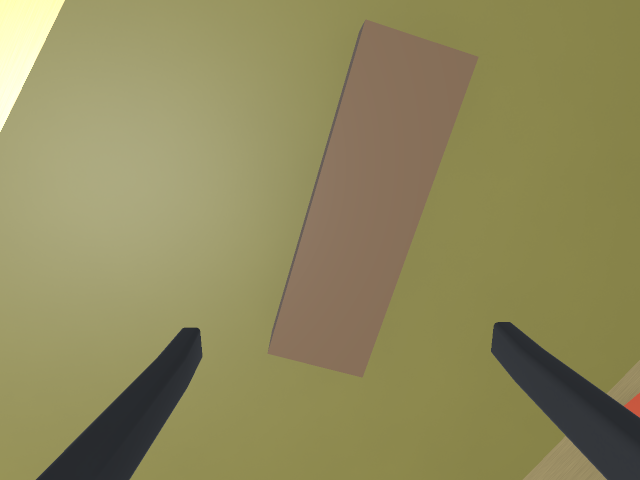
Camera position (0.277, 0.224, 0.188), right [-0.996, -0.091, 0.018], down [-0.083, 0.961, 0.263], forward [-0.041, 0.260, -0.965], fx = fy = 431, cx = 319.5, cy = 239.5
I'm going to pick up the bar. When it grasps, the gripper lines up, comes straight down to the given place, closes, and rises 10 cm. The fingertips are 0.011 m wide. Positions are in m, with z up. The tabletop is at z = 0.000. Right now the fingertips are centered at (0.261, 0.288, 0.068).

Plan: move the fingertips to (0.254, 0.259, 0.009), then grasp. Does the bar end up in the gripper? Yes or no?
Yes

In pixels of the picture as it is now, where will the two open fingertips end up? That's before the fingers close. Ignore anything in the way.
(254, 215) and (466, 212)

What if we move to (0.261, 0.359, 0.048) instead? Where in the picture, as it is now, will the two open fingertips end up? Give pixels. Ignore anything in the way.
(210, 478) and (436, 473)
